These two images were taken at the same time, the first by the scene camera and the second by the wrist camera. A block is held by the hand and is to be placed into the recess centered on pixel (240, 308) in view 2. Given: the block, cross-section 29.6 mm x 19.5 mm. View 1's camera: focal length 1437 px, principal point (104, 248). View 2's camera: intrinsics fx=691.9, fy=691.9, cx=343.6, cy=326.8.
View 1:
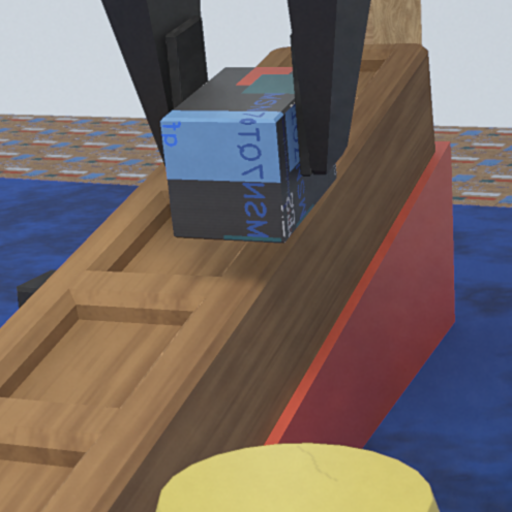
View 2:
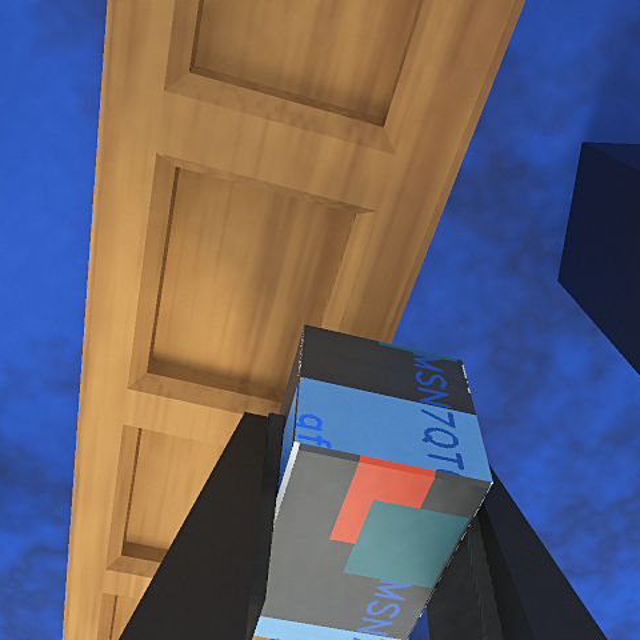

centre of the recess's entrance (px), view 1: (189, 230)
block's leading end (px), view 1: (258, 208)
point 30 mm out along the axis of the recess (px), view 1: (166, 76)
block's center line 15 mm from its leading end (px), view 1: (250, 125)
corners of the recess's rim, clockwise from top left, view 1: (166, 194), (272, 196), (214, 271), (100, 266)
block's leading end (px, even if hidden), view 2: (351, 432)
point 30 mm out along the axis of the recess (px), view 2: (192, 483)
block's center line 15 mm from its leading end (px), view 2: (352, 521)
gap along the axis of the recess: 8.8 mm
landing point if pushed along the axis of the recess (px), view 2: (352, 388)
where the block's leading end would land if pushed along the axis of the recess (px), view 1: (263, 254)
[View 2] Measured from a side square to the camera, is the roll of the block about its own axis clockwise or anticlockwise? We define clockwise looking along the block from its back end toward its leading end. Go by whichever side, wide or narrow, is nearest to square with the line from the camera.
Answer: clockwise
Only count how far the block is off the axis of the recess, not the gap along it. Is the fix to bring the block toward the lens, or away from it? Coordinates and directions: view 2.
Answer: Toward the lens, 10.9 mm.
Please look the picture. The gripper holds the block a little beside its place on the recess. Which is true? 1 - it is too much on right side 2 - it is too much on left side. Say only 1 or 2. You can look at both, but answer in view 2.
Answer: 1
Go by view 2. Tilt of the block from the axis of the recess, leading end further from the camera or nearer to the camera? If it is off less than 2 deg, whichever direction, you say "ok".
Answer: further
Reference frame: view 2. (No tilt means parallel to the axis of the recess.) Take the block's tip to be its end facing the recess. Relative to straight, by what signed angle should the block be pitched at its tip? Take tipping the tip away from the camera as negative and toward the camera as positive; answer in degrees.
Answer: +2.6°
